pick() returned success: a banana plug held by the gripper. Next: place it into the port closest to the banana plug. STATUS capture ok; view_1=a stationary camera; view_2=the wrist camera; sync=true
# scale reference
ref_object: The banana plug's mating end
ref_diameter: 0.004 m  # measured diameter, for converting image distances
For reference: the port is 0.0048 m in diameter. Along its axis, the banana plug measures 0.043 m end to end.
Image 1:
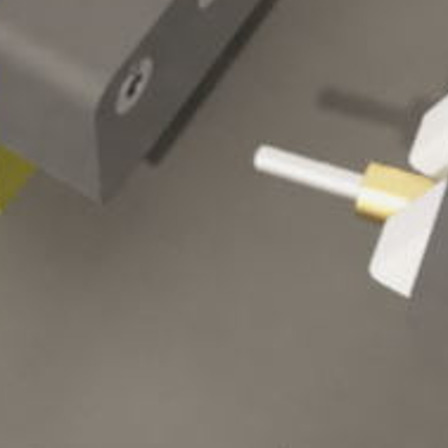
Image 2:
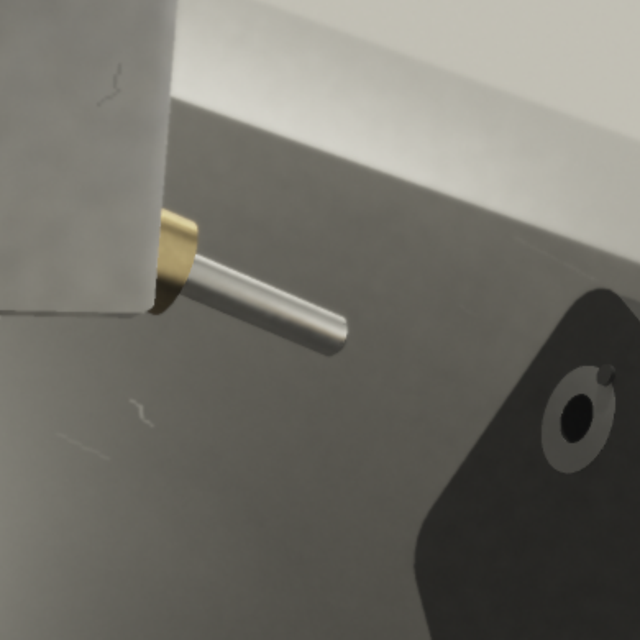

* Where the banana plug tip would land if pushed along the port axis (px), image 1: (135, 87)
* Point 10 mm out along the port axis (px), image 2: (476, 378)
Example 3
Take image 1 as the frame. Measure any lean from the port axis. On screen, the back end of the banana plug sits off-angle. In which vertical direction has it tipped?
Up
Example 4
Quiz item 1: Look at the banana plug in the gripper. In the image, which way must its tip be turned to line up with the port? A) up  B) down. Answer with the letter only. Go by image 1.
A
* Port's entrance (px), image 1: (134, 85)
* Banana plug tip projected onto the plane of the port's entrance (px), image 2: (571, 431)
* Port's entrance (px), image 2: (576, 418)
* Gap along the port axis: 23.2 mm
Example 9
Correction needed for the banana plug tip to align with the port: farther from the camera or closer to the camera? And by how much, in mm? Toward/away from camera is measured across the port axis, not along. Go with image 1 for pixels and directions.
1.3 mm closer
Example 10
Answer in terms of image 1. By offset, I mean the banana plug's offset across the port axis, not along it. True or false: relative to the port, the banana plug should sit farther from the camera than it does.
False
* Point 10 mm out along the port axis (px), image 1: (186, 114)
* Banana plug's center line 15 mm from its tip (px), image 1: (346, 183)
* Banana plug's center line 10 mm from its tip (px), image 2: (247, 299)
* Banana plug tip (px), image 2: (339, 338)
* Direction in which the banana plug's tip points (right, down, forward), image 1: [-0.92, -0.26, 0.28]
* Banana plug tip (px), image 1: (257, 155)
